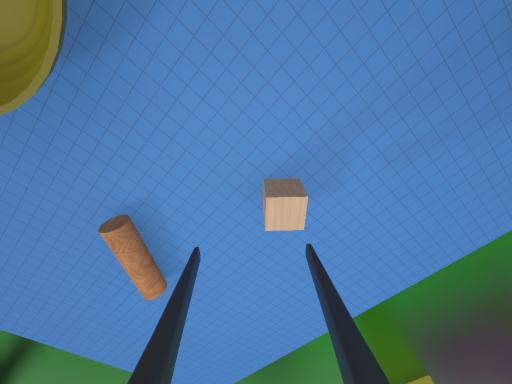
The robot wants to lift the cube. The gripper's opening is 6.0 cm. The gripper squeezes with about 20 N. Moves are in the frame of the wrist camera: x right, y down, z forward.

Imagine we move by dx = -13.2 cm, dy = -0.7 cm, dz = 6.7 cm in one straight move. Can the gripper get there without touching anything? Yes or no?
No

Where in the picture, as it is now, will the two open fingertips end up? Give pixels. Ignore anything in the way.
(65, 223) and (136, 221)

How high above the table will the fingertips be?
-2.2 cm

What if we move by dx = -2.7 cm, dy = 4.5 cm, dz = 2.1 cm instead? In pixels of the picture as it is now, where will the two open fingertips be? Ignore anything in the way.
(167, 312) and (258, 309)
